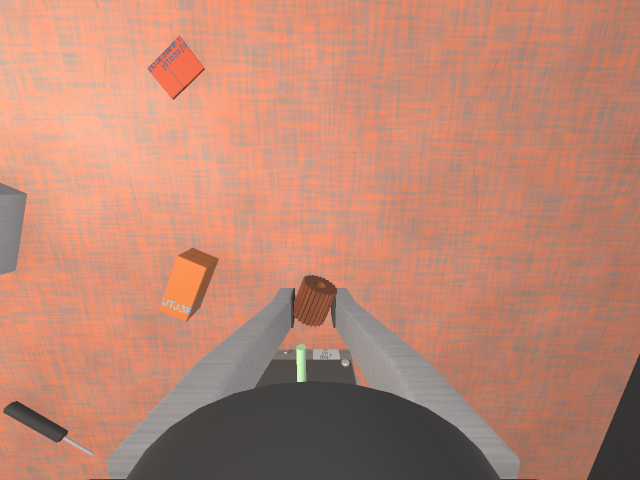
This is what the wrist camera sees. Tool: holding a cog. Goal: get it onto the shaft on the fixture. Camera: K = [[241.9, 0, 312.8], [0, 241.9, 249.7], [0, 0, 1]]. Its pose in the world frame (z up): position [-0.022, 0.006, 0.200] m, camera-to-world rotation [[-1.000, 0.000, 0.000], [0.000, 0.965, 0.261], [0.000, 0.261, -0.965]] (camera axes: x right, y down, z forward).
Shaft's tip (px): [301, 347]
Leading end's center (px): [307, 314]
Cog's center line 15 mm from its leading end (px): [316, 295]
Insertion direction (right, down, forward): [0.00, 0.97, 0.26]
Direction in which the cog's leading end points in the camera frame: [-0.34, 0.88, 0.33]
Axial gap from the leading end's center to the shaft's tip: 24 mm
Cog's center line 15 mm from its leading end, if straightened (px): [307, 292]
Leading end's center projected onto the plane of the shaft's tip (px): [308, 347]
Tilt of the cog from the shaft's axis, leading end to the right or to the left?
Left
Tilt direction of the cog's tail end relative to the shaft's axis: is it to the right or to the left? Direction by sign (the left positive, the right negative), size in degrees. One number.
-19.4
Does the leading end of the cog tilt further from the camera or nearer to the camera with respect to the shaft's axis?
Further
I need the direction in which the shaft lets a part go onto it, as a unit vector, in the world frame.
[0.00, 1.00, 0.00]
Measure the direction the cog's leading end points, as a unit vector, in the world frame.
[0.34, 0.94, -0.09]
